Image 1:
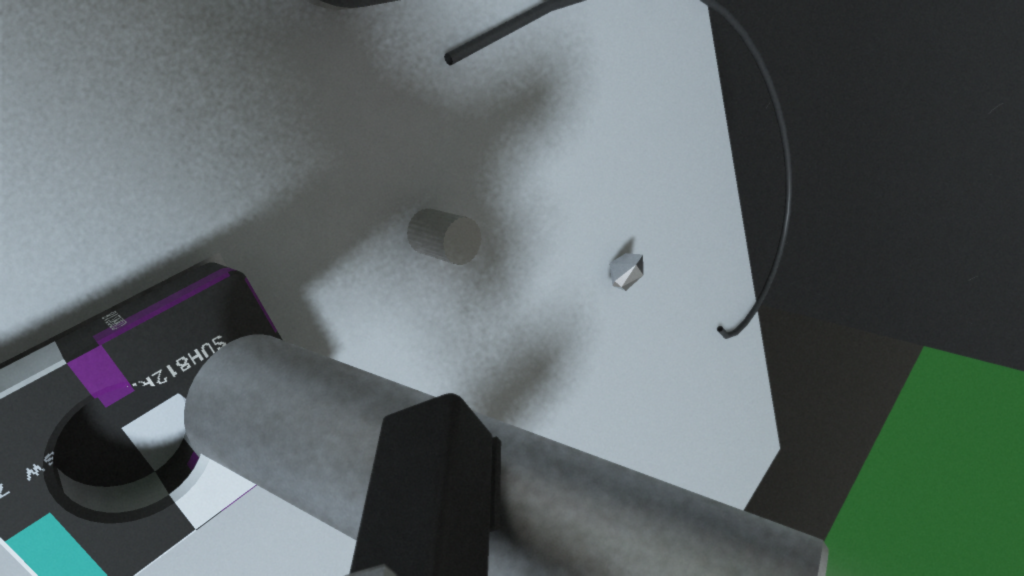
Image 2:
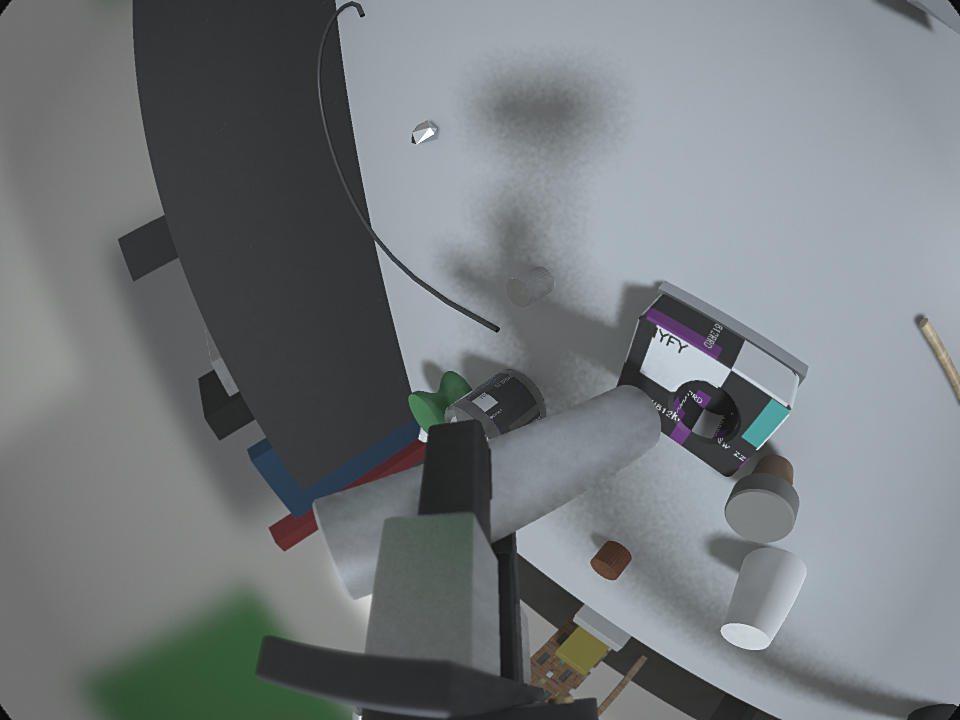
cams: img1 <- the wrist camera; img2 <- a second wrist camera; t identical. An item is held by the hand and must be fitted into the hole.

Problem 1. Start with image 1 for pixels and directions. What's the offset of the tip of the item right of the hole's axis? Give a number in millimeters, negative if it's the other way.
21.6
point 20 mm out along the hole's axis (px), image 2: (685, 443)
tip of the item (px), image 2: (631, 420)
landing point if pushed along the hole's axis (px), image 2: (654, 390)
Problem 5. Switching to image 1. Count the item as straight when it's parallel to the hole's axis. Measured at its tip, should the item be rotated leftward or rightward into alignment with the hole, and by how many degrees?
Rightward, 18°
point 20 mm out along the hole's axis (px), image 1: (151, 480)
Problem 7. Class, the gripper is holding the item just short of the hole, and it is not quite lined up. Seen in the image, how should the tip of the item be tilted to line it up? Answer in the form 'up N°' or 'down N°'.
down 7°
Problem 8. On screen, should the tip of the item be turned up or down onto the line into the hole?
down
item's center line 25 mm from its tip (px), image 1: (316, 428)
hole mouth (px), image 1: (135, 451)
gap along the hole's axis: 22.2 mm
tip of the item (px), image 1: (246, 396)
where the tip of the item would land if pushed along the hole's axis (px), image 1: (219, 375)
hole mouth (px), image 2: (703, 413)
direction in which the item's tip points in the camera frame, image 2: [0.86, -0.23, 0.46]
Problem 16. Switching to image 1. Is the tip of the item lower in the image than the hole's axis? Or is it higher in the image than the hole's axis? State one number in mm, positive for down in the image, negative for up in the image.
-15.6
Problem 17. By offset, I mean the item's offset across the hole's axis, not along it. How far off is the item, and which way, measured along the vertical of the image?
15.6 mm toward the top
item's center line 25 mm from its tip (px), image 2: (593, 440)
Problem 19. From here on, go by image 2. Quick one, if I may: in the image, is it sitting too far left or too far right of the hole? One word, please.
left
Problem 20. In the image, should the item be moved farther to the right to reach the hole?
Yes
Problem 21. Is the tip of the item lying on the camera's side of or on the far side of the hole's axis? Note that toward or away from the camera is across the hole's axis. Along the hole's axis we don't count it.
far side
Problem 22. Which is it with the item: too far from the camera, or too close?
Too far from the camera, 6.7 mm.
